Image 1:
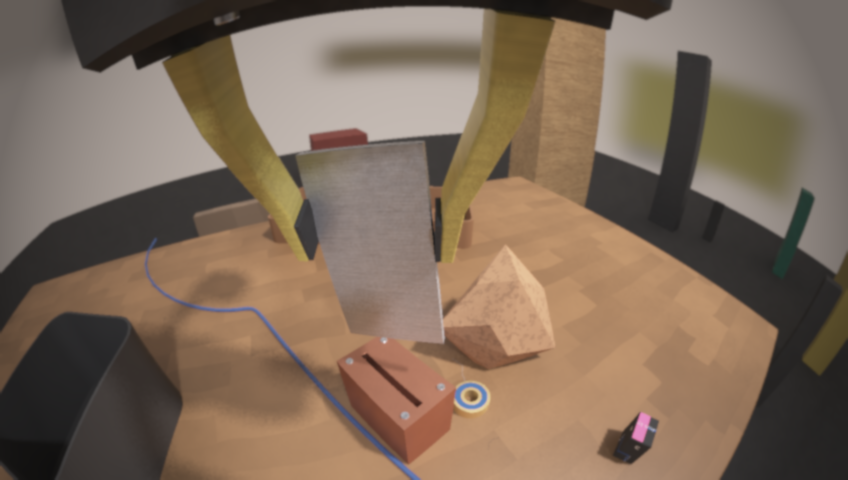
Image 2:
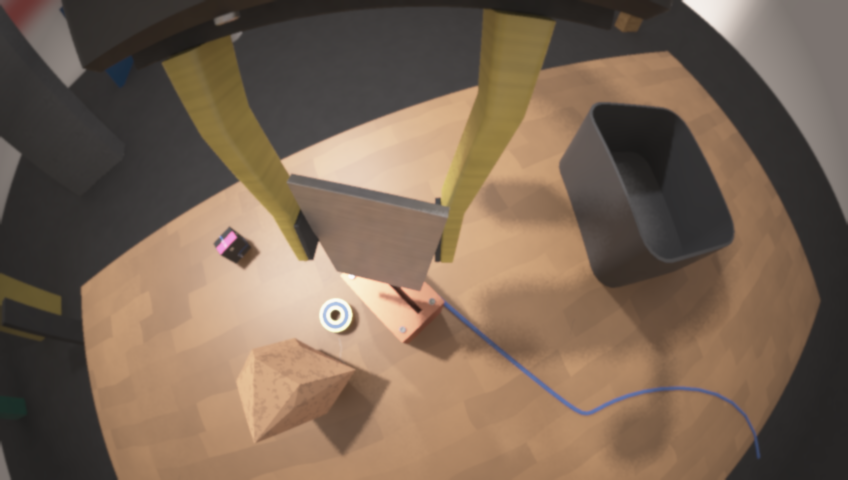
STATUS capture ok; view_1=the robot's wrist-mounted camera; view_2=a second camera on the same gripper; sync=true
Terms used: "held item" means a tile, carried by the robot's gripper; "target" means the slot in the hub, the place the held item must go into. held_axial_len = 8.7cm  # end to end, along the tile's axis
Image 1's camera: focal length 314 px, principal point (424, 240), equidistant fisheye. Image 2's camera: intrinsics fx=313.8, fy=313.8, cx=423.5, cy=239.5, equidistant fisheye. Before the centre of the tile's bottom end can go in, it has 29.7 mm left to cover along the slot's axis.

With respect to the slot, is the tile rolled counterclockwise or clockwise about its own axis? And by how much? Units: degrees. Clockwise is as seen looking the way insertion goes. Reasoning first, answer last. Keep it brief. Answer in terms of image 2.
Across its tip, its midline runs from (337, 268) to (421, 288)
Matched to the slot, that would run from (351, 249) to (408, 310)
So it's rolled about 34° counterclockwise
Answer: Counterclockwise, 34 degrees

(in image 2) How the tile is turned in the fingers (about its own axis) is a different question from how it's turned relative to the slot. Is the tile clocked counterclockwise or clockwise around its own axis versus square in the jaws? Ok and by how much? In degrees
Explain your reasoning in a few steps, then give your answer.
Across its tip, its midline runs from (337, 268) to (421, 288)
Square in the fingers, that would run from (336, 276) to (422, 280)
So it's rolled about 11° clockwise
Answer: Clockwise, 11 degrees

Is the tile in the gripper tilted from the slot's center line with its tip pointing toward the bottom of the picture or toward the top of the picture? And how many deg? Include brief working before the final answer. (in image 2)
Tip at (378, 279)
50 mm back along its center line: (372, 244)
If it were straight, that would be at (359, 247)
The difference has a component of 3.4 px toward the top of the picture
At about 2.55 px/mm, that's 3.4 / 2.55 = 1.3 mm
Its top leans asin(1.3 / 50) = 1° that way, so its tip points toward the bottom of the picture
Answer: Down, 1 degree

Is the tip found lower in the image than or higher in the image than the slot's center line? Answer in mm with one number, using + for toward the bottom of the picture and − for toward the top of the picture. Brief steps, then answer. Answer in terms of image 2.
Tip at (378, 279), slot at (394, 285)
Gap along the axis ≈ 29.7 mm
Pushed straight in, it lands at (385, 290)
Its miss has a component of 4.9 px toward the bottom of the picture
Scale that way ≈ 1.6 px/mm
Offset = 4.9 / 1.6 = 3.1 mm
Answer: +3.1
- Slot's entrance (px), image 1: (389, 378)
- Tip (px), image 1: (395, 336)
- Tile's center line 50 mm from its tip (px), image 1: (374, 245)
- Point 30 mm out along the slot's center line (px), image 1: (384, 340)
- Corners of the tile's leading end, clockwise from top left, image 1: (353, 328), (444, 338), (443, 343), (350, 333)
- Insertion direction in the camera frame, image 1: [0.00, 0.87, 0.49]
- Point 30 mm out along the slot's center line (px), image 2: (388, 273)
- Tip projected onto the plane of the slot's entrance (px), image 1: (399, 373)

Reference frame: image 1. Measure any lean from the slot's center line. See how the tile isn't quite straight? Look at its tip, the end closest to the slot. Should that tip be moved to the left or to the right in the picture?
Left

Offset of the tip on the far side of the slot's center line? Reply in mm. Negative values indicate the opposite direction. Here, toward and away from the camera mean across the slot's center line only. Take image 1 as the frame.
+2.2

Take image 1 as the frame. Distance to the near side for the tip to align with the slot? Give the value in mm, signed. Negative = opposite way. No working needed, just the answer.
+2.2
